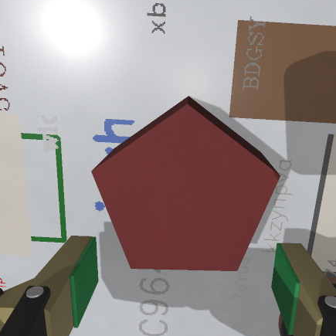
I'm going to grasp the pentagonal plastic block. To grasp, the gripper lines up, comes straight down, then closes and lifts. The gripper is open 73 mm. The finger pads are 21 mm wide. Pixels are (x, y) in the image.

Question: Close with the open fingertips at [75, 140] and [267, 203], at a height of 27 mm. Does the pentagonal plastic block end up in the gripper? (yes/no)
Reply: yes
